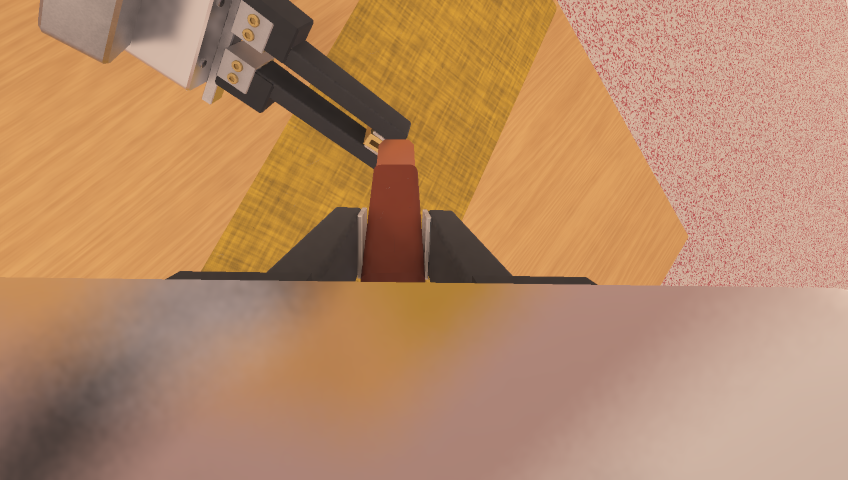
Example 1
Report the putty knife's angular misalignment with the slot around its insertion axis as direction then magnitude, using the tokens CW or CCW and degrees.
CCW 36

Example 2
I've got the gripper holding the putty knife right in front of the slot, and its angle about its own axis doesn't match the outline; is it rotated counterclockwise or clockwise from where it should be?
It's rotated 36° counterclockwise from where it should be.

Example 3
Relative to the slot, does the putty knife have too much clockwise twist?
No.

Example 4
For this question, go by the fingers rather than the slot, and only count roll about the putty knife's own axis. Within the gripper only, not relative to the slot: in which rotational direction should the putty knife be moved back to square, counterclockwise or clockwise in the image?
Clockwise

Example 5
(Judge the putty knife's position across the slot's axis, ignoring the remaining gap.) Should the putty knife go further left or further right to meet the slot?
left

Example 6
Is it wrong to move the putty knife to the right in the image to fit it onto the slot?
Yes

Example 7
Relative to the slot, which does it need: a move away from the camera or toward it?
away

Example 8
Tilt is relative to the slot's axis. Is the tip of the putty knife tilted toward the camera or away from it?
away

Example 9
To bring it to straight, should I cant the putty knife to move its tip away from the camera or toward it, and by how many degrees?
Tip toward the camera, 4°
